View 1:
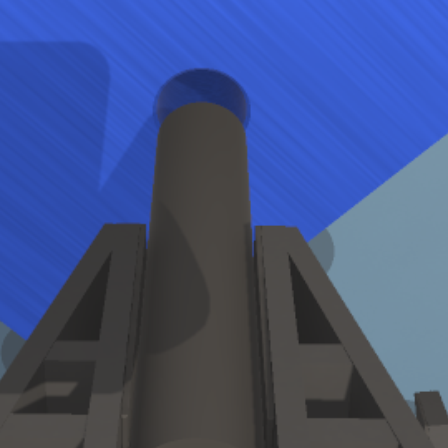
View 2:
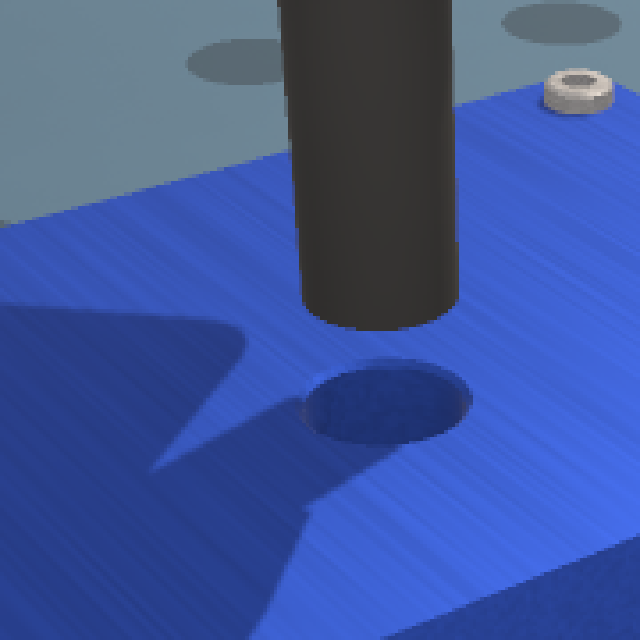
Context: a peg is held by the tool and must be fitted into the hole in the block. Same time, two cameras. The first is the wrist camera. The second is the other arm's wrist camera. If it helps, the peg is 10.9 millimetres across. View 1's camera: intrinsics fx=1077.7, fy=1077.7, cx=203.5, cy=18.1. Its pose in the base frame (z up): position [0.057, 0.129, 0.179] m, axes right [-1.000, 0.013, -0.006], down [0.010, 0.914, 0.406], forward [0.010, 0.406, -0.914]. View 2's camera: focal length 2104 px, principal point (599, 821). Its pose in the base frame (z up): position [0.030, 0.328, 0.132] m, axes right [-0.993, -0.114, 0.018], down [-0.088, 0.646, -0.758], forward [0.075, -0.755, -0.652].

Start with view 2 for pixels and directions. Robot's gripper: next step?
It's lined up and straight, so slide it straight in.
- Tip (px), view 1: (201, 141)
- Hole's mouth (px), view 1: (201, 111)
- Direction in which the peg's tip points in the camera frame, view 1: [0.01, -0.41, 0.91]
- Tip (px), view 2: (380, 293)
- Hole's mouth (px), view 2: (384, 400)
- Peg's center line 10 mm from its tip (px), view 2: (373, 155)
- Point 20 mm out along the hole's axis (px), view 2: (369, 129)
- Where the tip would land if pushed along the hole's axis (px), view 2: (386, 397)
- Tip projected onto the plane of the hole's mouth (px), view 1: (202, 109)
